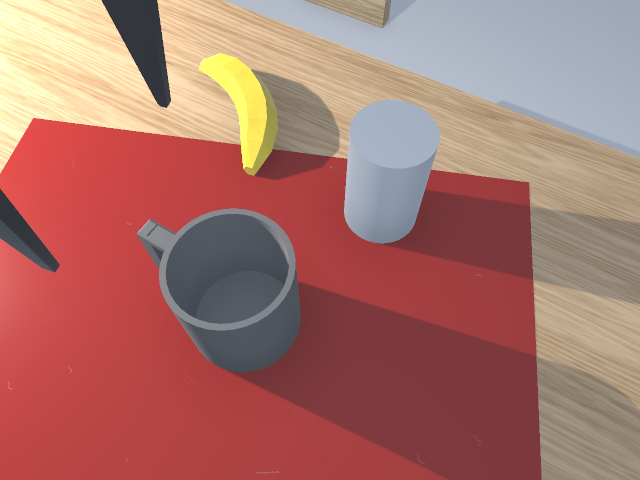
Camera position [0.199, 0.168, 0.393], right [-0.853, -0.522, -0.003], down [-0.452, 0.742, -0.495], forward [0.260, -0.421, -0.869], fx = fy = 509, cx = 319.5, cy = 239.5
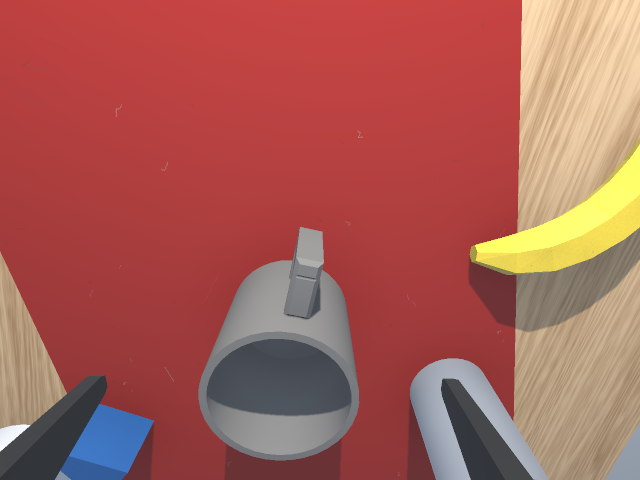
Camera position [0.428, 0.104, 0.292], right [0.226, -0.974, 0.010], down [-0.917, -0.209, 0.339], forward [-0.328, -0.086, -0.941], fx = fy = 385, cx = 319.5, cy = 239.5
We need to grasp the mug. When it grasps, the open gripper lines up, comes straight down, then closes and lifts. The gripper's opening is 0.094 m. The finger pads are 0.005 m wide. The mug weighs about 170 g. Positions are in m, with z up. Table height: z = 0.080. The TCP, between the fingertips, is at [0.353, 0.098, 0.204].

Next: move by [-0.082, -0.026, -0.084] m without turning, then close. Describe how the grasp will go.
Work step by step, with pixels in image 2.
Open fingertips: [224, 404] and [391, 405]
Their height above the table: 0.040 m
Way in: clear.
The fingers overlap it by 0.036 m from their tips.
They meet a corner or a slope.
That's too steep for friction to hold.
Answer: It slips out as the fingers close.

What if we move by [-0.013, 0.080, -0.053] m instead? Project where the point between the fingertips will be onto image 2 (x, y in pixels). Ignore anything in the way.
[86, 283]

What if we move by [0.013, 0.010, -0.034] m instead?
[263, 279]

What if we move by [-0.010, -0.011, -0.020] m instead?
[307, 371]

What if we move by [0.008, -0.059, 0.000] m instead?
[482, 397]

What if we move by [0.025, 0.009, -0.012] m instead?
[264, 280]

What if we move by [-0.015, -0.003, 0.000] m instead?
[275, 424]

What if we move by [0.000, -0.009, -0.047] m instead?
[308, 305]
